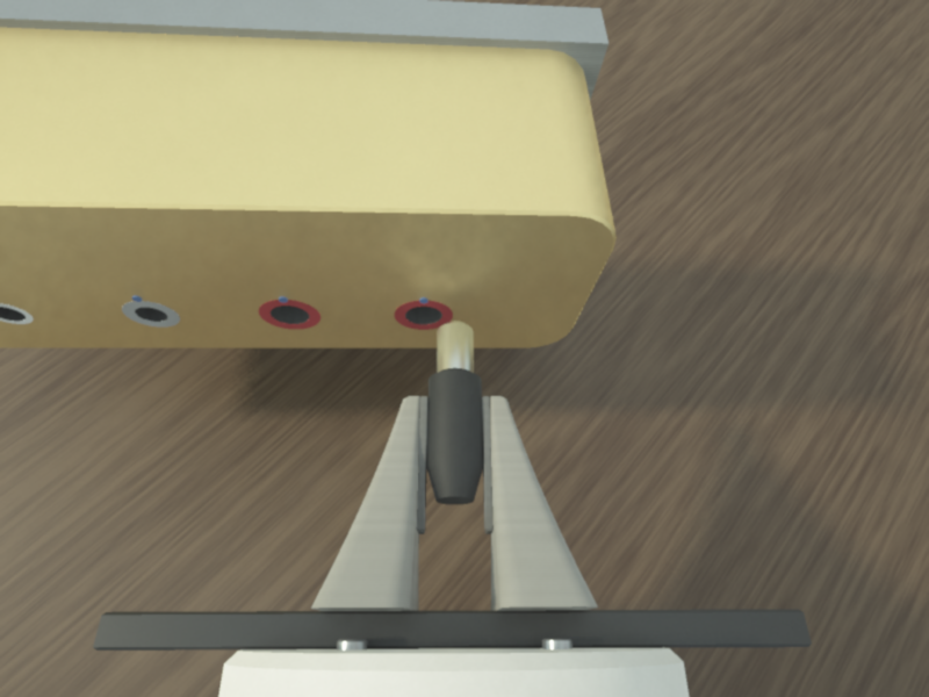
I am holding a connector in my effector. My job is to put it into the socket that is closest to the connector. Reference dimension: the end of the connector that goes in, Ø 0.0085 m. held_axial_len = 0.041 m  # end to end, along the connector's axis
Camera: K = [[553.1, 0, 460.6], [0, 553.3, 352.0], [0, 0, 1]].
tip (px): (455, 327)
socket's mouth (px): (423, 315)
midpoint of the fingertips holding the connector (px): (455, 399)
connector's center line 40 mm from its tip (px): (455, 497)
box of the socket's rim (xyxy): [405, 306, 442, 324]
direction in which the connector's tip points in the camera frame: [0.00, -0.89, 0.46]

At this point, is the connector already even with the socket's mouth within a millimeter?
no
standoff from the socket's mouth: 5.5 mm
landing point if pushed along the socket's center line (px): (454, 307)
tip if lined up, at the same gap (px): (423, 335)

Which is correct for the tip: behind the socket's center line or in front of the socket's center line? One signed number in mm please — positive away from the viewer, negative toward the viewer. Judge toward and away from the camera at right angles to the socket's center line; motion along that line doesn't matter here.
-3.8

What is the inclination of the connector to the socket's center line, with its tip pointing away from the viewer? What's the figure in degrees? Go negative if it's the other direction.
1

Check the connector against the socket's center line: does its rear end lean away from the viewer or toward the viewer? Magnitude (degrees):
toward, 1°

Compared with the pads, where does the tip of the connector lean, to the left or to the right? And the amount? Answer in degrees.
0°

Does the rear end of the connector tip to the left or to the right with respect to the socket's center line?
left

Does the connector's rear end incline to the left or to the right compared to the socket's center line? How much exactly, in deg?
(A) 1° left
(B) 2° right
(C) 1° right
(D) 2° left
D

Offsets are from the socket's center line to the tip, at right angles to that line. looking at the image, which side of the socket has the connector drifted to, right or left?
right

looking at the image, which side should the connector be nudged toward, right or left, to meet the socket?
left
